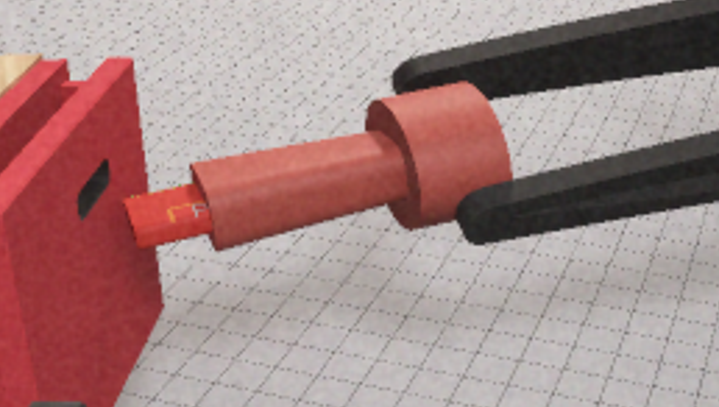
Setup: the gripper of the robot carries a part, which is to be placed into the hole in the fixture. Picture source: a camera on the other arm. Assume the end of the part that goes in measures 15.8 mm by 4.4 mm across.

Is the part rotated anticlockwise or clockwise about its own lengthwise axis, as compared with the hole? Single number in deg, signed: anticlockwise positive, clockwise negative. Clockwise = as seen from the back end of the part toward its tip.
-3

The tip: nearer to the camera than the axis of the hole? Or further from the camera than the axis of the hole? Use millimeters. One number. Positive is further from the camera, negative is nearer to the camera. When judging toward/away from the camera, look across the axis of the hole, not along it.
+8.5

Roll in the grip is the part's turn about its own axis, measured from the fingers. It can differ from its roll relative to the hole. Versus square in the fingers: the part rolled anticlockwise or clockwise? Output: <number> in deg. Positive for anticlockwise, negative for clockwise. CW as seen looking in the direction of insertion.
-28

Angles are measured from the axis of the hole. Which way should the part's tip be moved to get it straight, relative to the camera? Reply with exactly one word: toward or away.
away

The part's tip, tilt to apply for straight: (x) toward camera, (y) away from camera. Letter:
y

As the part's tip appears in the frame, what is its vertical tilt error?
Tip tilted down

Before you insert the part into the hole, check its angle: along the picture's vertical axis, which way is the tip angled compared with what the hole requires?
Down

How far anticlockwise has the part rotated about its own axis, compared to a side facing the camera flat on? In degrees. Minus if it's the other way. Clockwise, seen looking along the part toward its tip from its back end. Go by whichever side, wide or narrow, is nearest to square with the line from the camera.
+22
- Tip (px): [130, 224]
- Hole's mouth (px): [94, 188]
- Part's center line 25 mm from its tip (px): [273, 190]
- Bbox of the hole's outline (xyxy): [75, 154, 111, 224]
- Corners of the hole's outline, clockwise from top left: [107, 154], [111, 181], [80, 224], [75, 196]
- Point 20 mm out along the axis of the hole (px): [213, 189]
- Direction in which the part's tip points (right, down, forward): [-0.96, 0.24, -0.13]
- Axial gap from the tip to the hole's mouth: 3.6 mm
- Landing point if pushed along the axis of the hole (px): [110, 223]
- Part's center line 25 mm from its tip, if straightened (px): [276, 227]
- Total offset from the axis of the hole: 10.3 mm
